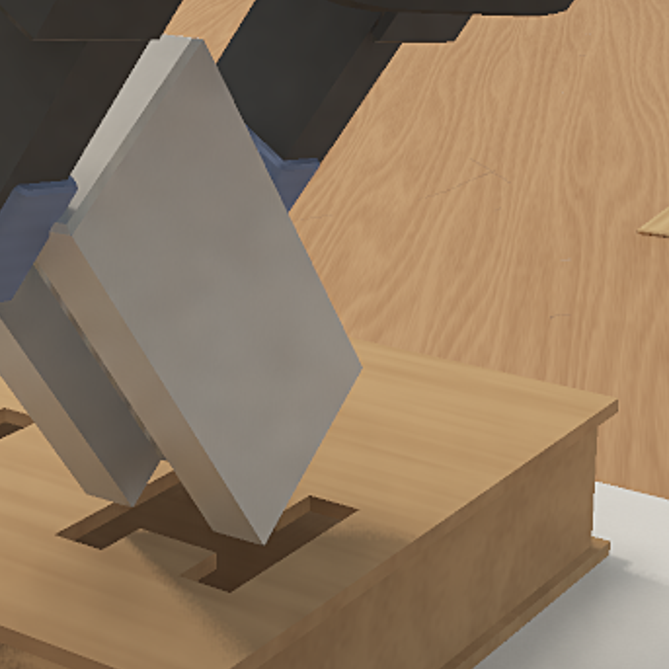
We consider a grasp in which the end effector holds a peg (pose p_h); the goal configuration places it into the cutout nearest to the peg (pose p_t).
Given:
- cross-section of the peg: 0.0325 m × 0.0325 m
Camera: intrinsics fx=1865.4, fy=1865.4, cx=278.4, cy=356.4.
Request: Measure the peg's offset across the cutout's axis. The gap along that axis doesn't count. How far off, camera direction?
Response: 4 mm too far from the camera.

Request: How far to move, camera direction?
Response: 4 mm toward the camera.

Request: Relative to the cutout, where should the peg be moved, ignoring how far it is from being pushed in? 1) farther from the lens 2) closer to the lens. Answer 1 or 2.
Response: 2

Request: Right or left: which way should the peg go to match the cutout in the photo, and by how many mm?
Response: Left, 3 mm

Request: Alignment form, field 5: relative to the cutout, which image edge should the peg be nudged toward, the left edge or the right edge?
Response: Left edge

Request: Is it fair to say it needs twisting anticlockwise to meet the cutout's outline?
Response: No

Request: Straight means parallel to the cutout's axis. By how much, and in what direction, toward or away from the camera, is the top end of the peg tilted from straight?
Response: 29° toward the camera

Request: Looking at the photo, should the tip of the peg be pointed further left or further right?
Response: It should be pointed further left.

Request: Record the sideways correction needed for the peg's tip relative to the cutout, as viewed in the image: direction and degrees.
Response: Left, 19°

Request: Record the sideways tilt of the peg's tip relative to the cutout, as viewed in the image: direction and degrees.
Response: Right, 19°
